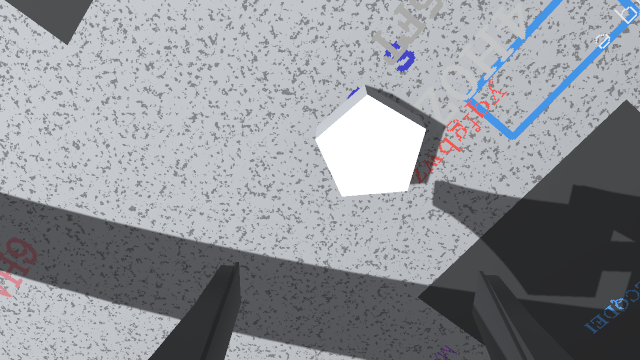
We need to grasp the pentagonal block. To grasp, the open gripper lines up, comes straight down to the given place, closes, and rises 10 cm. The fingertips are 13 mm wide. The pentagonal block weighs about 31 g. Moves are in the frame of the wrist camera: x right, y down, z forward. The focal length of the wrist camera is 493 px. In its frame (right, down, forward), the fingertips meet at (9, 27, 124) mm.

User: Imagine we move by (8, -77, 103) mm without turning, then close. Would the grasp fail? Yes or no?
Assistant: Yes
